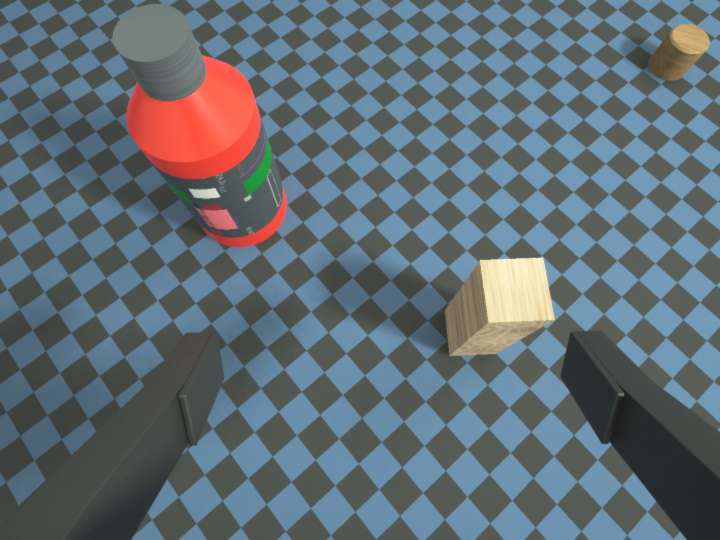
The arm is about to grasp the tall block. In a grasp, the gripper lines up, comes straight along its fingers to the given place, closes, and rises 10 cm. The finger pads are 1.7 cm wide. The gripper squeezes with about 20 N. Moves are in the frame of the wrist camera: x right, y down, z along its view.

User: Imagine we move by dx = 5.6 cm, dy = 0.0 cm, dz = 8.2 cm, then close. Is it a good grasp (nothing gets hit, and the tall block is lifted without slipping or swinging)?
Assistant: Yes
